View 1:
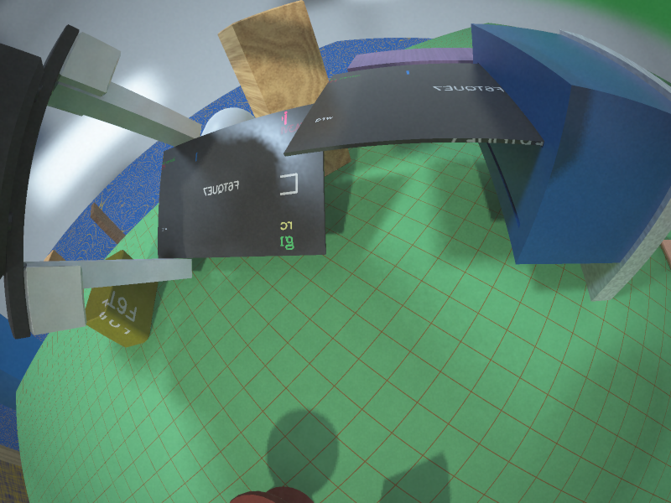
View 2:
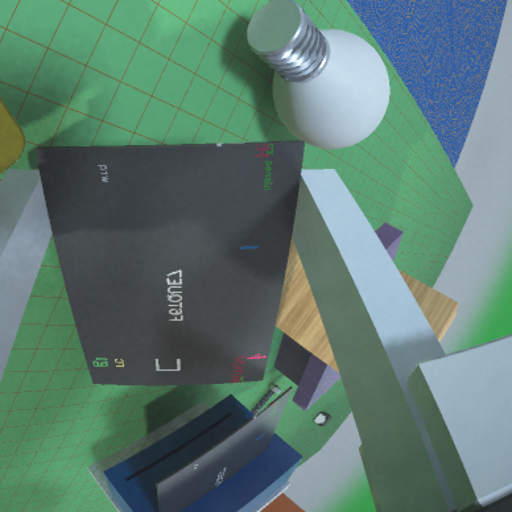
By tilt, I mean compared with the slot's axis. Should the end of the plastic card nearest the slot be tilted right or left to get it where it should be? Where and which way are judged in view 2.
left

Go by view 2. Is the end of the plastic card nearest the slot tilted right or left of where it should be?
right

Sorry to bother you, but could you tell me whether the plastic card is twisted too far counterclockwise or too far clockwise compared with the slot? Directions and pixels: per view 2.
Clockwise

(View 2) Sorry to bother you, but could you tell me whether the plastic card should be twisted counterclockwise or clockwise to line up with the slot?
Counterclockwise

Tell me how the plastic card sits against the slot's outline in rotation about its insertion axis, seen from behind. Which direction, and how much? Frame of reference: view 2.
Clockwise, 36.7 degrees

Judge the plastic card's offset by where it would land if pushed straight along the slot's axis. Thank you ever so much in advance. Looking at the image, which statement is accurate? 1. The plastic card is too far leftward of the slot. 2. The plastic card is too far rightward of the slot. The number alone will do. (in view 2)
1
